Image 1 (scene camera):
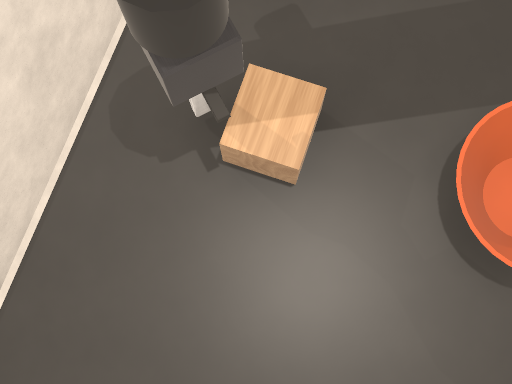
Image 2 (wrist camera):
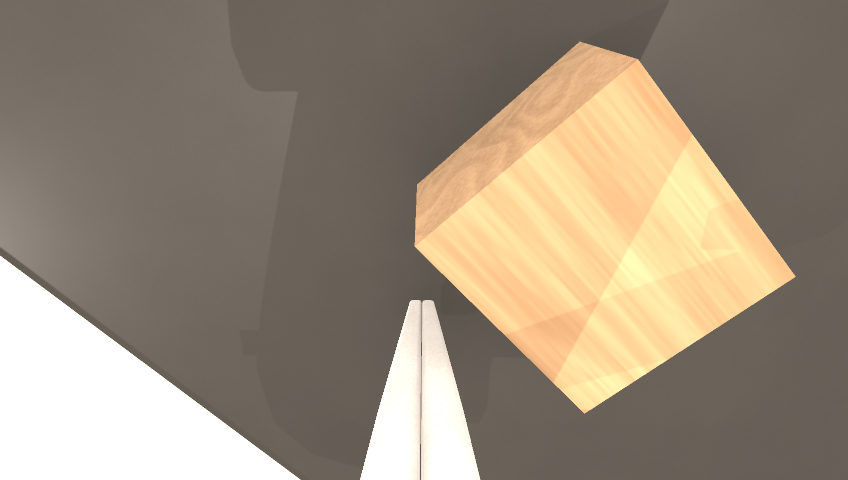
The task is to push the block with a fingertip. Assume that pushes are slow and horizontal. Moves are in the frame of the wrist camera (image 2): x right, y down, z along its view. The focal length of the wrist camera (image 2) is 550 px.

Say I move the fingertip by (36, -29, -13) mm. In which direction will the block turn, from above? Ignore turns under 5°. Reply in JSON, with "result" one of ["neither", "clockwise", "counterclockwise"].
{"result": "neither"}

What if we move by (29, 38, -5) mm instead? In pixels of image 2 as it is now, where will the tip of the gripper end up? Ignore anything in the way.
(511, 437)

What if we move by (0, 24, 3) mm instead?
(421, 386)
